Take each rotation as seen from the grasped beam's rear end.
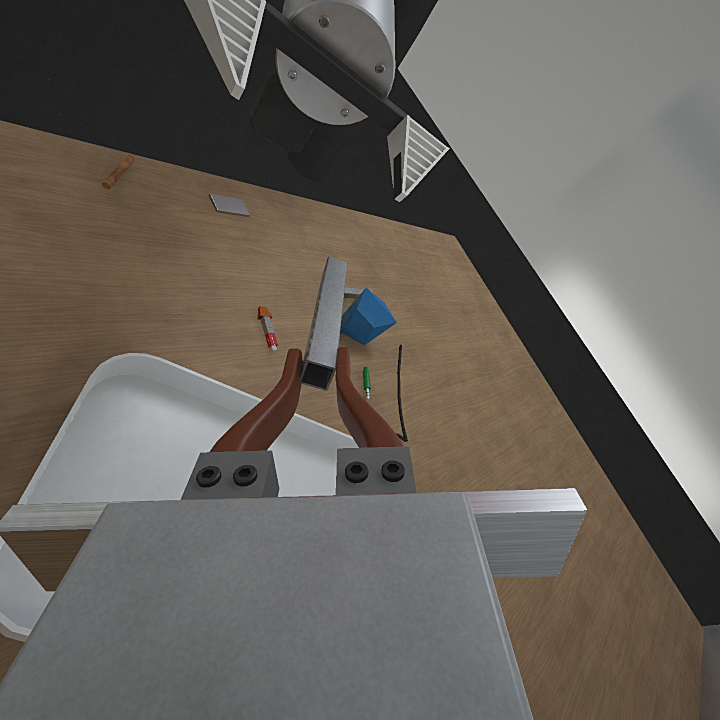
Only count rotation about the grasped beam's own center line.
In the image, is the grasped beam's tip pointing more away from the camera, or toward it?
away
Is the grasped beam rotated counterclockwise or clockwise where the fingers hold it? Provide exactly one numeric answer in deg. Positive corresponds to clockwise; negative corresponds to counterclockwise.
21.4
